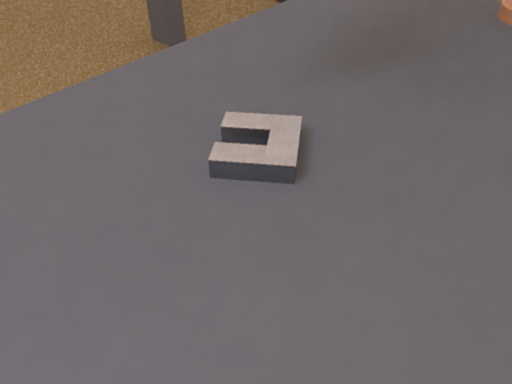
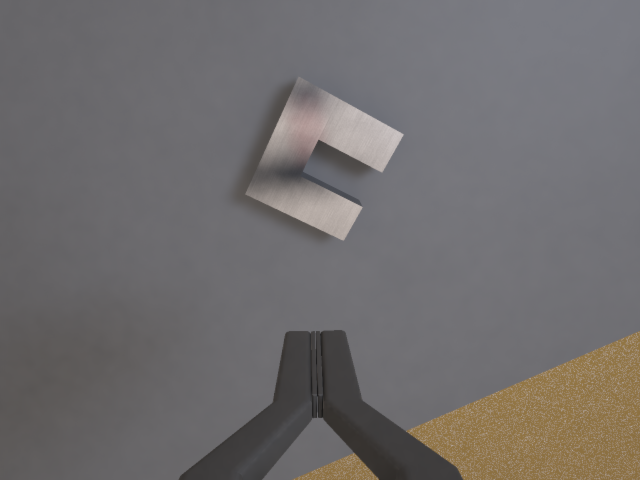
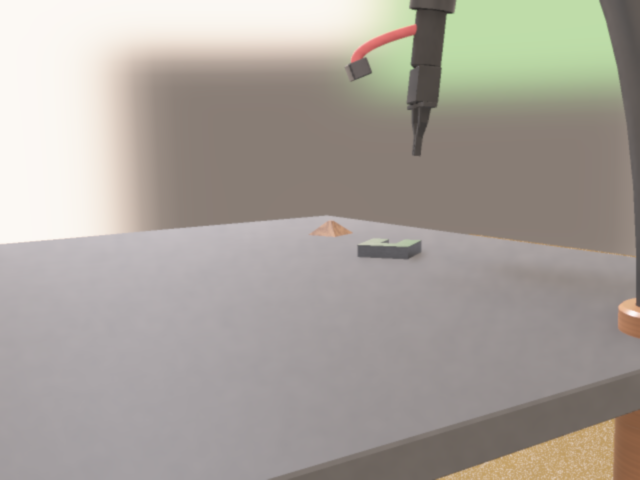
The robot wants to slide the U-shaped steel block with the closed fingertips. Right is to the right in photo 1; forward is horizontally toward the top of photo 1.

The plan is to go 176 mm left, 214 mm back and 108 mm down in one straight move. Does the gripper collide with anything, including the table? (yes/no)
no
